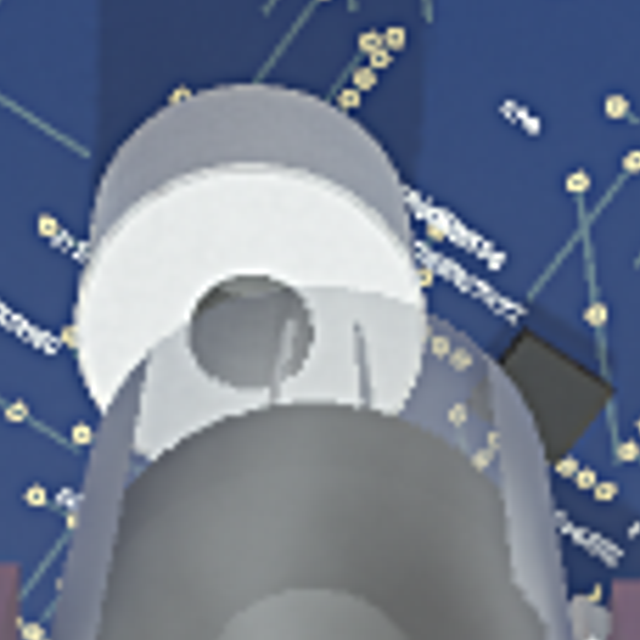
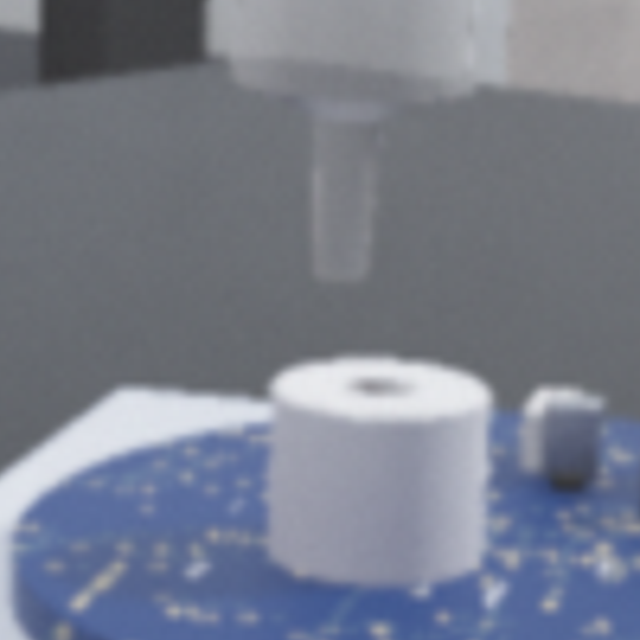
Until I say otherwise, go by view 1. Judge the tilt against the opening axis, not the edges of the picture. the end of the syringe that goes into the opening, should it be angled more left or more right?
left
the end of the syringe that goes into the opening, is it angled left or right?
right
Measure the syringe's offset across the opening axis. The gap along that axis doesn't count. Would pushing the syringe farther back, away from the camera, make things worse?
No
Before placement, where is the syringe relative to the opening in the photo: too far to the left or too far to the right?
It's too far to the right.
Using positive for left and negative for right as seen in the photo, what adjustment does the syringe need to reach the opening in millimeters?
+3.8 mm
